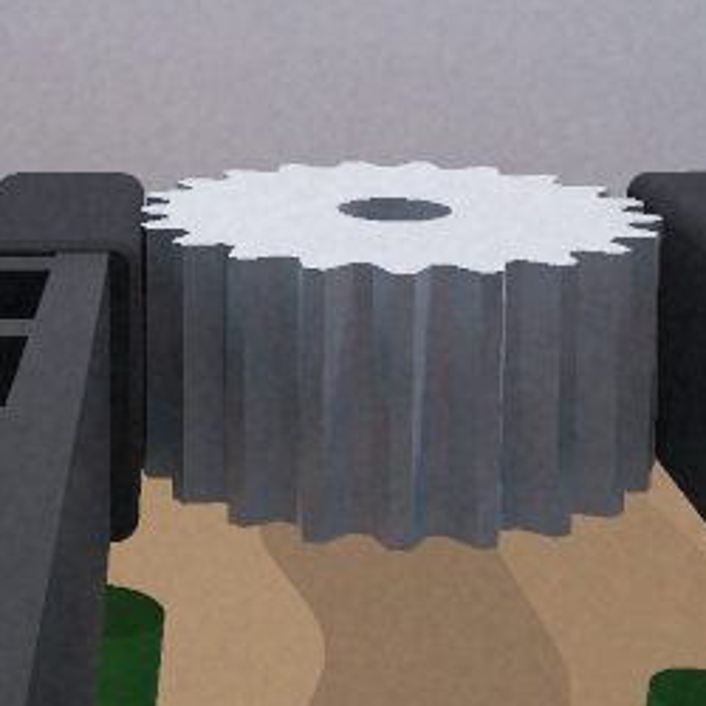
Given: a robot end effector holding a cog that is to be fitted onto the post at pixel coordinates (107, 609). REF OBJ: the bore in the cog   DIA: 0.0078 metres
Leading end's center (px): (391, 448)
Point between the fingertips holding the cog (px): (383, 299)
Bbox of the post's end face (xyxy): [48, 584, 165, 637]
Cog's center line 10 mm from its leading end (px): (392, 307)
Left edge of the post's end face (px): (49, 602)
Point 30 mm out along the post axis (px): (148, 158)
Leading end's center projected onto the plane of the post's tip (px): (376, 579)

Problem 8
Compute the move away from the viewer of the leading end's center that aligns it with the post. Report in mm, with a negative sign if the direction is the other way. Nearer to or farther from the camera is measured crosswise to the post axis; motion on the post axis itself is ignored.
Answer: -10.0

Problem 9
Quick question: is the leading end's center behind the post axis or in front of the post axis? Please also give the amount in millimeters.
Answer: 10.0 mm behind

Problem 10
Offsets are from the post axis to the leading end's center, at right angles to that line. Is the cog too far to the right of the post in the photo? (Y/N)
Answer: Y

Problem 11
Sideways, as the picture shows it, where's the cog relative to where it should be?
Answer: Too far right
